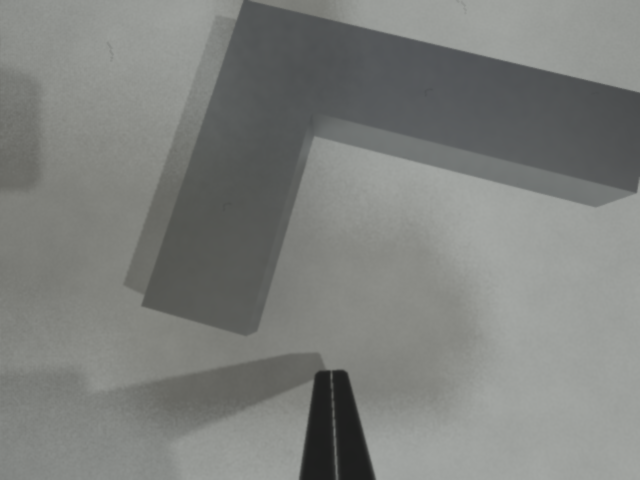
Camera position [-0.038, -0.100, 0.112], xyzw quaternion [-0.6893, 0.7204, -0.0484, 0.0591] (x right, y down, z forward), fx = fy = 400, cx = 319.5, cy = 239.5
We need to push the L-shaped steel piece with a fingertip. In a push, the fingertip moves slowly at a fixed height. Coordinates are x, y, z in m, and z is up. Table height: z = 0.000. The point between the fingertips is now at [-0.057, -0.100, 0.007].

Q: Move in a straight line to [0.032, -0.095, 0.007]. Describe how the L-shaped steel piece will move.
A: It slides, and turns clockwise by about 20° (seen from above).

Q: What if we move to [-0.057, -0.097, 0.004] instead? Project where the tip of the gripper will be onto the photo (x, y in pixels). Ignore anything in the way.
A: [319, 375]

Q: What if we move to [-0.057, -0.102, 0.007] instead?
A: [337, 376]

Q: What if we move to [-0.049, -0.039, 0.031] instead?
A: [19, 369]
